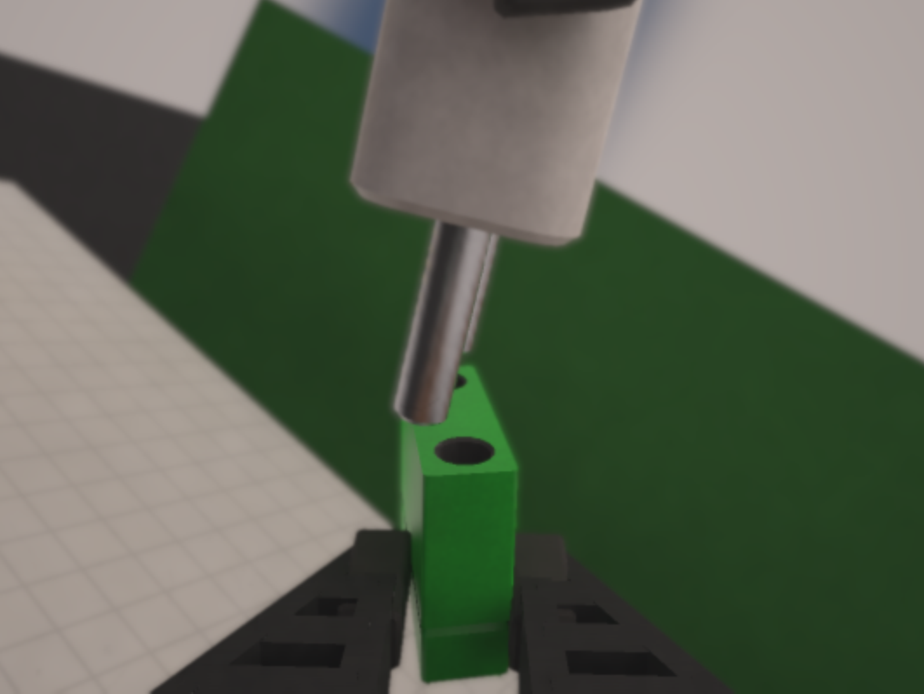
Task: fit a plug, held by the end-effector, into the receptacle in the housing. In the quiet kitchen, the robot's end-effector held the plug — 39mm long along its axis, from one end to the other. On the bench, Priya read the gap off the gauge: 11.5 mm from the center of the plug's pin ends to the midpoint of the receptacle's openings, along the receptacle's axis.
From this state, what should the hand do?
Swing the plug's back end 12° left, pivoting on its tip. Turn it 16° counterclockwise, as seen from its back end. Shift the plug 1.6 mm right and 17.6 mm away from the camera. Then push it straight in.
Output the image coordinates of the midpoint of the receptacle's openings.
[452, 412]
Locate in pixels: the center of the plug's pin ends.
[436, 378]
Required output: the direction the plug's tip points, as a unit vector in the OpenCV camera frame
[-0.23, 0.95, 0.21]
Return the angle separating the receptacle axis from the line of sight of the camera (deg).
65°
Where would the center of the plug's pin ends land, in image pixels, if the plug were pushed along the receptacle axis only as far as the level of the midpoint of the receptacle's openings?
[435, 490]
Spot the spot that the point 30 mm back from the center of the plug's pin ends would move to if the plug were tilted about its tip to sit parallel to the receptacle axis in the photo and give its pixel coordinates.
[442, 36]
